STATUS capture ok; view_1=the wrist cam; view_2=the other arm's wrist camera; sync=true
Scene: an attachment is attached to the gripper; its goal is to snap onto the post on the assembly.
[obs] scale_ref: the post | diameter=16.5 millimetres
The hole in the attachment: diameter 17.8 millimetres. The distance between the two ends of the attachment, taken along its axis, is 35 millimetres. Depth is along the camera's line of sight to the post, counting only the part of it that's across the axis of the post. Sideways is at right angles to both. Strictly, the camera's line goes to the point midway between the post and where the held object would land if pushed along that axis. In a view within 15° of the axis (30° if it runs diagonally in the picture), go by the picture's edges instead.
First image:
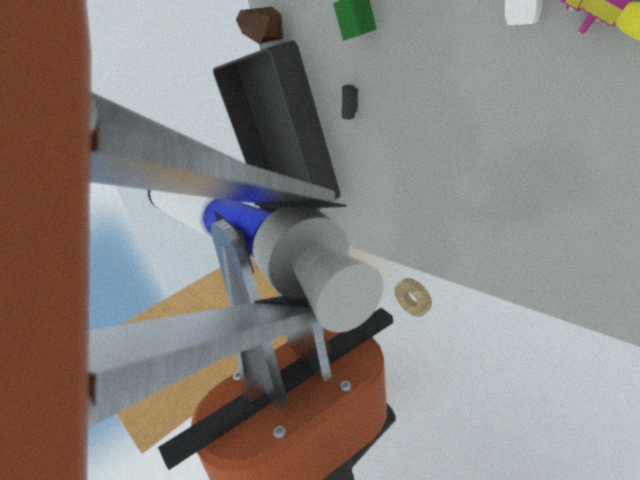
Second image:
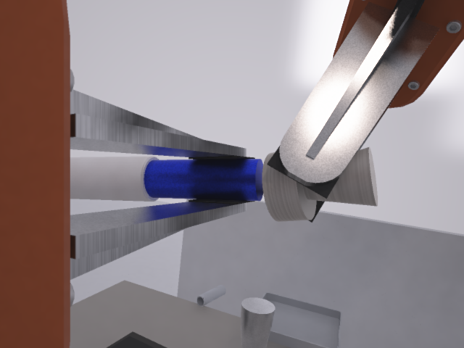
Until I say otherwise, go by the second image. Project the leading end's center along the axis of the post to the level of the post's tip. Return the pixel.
(259, 186)
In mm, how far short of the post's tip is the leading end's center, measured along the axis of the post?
6 mm
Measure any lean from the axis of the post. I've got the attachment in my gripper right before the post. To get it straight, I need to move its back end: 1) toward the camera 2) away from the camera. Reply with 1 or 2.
2
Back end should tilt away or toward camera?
away
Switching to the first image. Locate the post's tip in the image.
(275, 240)
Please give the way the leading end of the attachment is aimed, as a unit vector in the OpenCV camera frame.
[-0.47, -0.41, 0.78]
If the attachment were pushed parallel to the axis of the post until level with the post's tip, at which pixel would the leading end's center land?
(283, 238)
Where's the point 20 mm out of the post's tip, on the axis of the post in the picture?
(308, 254)
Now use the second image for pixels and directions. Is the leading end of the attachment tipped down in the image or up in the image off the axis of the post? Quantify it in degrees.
6.8° down
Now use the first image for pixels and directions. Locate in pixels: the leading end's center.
(292, 242)
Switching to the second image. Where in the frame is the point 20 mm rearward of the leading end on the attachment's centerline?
(328, 181)
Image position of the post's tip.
(260, 179)
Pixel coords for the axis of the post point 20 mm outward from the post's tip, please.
(313, 180)
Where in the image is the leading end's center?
(275, 187)
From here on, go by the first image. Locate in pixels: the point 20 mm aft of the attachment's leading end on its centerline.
(323, 272)
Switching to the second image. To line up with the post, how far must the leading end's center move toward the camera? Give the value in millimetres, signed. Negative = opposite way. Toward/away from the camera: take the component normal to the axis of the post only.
0
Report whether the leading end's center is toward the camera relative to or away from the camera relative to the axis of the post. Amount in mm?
0 mm
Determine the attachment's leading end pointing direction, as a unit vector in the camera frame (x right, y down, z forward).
[-0.88, 0.12, 0.46]
